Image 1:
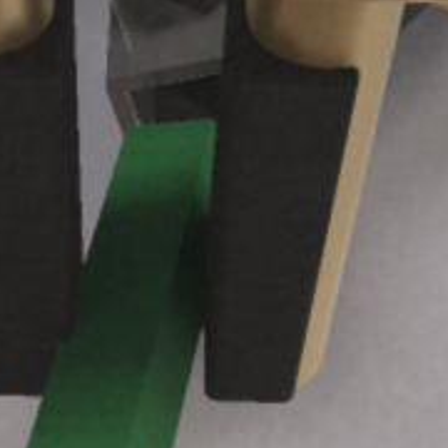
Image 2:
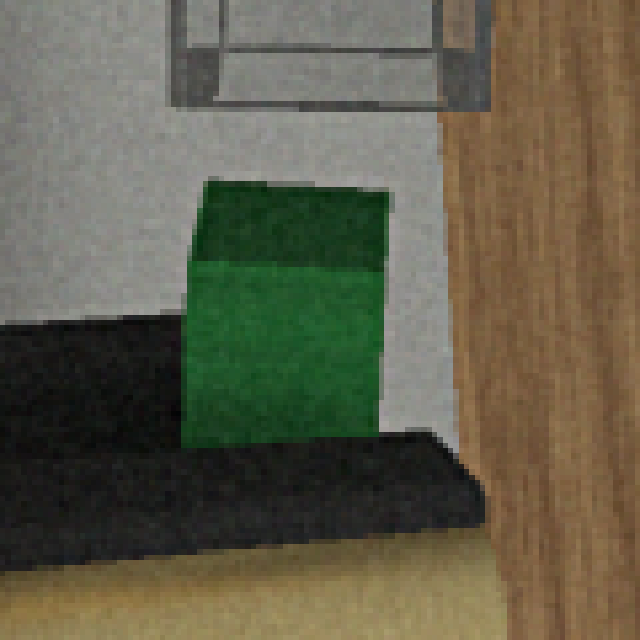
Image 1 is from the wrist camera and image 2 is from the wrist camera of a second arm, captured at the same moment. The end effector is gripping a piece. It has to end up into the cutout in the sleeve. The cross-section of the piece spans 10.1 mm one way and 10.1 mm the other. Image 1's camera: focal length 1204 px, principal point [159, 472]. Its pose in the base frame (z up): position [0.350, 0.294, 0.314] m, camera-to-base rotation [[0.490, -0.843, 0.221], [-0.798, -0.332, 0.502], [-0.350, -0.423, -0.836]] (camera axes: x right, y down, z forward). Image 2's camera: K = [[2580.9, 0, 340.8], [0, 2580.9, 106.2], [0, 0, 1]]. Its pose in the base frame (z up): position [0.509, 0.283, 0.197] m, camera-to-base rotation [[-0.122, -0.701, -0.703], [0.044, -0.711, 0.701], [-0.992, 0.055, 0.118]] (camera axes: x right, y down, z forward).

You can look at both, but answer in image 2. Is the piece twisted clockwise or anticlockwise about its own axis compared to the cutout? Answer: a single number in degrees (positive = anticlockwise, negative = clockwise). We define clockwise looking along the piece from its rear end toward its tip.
+2
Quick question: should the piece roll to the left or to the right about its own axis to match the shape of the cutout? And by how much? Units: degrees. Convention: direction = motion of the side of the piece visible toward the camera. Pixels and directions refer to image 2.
2° right
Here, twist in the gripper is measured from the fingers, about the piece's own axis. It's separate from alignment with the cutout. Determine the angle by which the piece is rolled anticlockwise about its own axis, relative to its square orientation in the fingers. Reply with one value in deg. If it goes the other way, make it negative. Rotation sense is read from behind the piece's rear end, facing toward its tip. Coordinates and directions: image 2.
+19
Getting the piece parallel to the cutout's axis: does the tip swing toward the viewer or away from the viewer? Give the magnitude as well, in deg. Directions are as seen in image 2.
11° away
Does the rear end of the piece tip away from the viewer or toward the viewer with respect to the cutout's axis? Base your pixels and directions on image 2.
Away
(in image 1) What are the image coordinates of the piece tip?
[182, 155]
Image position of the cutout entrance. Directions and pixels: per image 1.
[185, 120]
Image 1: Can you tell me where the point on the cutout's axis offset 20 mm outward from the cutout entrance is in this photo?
[185, 247]
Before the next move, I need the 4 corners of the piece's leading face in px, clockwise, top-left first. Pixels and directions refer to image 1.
[127, 124], [214, 117], [235, 185], [153, 191]
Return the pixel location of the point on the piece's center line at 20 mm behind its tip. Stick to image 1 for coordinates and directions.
[145, 290]
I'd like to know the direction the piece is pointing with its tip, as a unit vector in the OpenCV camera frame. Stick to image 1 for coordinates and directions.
[0.20, -0.84, 0.51]
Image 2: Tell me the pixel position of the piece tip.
[292, 223]
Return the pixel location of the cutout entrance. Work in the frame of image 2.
[329, 77]
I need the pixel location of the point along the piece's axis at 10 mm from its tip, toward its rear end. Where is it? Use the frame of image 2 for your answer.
[285, 391]
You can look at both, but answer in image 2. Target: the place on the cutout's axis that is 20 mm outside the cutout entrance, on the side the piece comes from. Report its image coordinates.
[325, 447]
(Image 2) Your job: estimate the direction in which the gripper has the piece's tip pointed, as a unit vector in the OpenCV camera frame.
[0.04, -0.91, -0.40]
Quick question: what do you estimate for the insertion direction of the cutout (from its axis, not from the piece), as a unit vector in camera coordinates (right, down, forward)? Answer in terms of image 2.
[0.01, -0.98, -0.22]
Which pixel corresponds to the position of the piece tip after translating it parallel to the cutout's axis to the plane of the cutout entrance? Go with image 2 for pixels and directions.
[293, 76]
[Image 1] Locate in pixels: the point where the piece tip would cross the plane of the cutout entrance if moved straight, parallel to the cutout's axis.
[182, 108]
